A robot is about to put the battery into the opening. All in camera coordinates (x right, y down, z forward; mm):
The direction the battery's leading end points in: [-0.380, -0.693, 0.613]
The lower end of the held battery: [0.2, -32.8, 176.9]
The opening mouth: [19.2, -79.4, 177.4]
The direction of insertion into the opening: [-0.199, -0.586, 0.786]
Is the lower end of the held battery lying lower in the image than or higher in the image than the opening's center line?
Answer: lower
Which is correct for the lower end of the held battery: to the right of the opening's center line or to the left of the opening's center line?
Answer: left
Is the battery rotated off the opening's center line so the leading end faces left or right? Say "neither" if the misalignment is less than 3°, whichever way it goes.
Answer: left
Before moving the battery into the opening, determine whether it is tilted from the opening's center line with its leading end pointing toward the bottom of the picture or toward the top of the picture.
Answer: up
